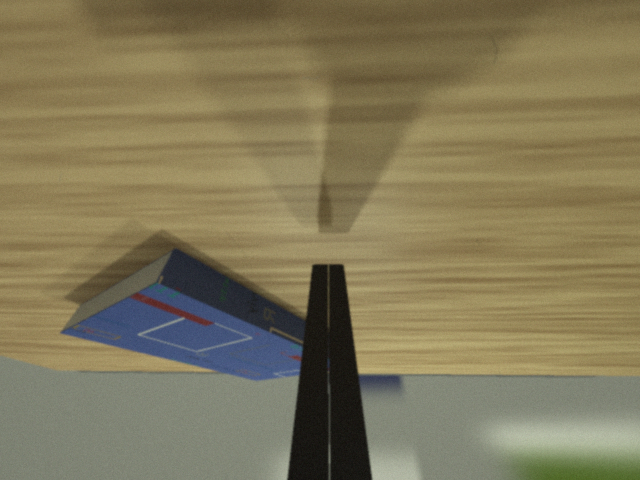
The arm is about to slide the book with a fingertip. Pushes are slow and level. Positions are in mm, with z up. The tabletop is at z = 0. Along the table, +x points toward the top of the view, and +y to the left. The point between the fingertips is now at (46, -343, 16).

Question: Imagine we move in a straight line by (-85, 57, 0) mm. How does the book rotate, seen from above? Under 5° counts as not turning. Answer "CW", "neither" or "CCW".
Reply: neither
